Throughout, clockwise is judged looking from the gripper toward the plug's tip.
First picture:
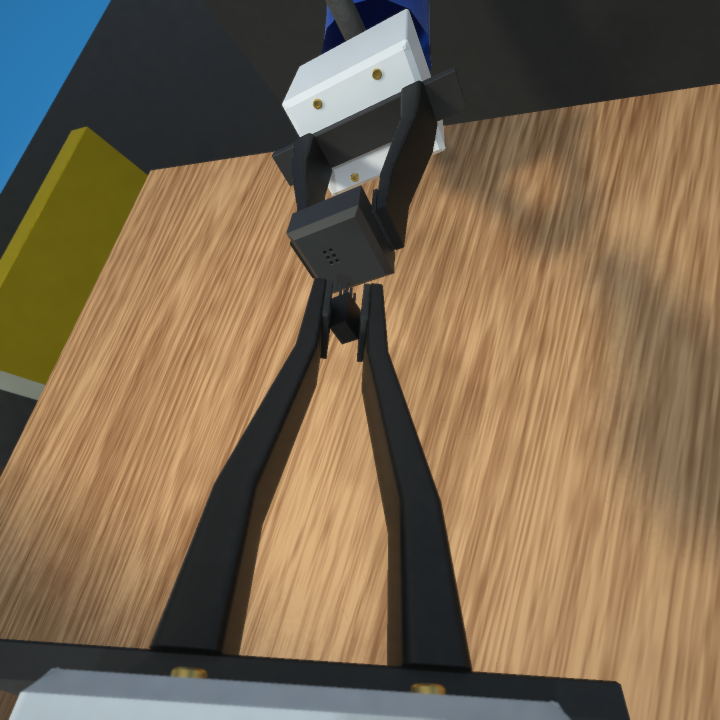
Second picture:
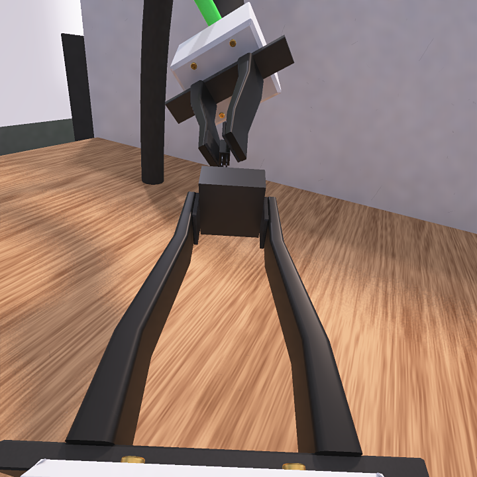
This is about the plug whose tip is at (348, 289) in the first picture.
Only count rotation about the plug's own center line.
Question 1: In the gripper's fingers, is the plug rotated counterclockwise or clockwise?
counterclockwise
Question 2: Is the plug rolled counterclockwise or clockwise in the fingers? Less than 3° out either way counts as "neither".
counterclockwise
